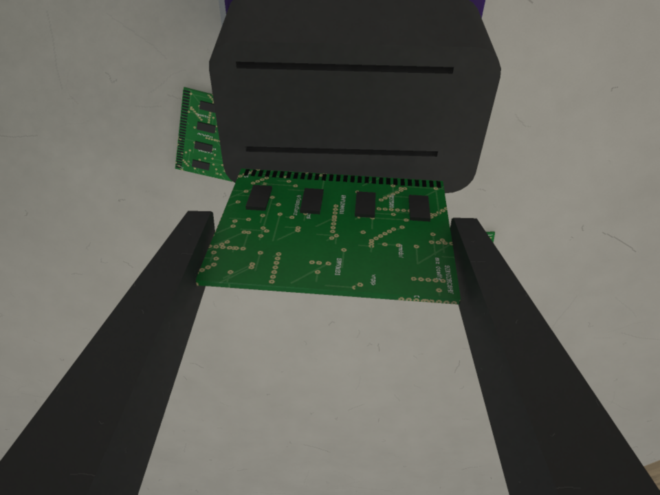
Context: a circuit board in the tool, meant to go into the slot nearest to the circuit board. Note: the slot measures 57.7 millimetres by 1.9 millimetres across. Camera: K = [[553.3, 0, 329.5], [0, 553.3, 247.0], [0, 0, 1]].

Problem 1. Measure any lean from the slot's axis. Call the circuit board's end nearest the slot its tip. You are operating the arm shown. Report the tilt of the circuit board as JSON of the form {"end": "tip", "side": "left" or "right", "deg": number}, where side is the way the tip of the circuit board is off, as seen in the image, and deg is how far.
{"end": "tip", "side": "right", "deg": 3}
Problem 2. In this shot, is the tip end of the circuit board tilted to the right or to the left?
It's tilted to the right.
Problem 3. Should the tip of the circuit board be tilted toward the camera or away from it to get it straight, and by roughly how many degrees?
Toward the camera, 7°
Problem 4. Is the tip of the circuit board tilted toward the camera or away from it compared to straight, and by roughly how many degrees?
Away from the camera, 7°
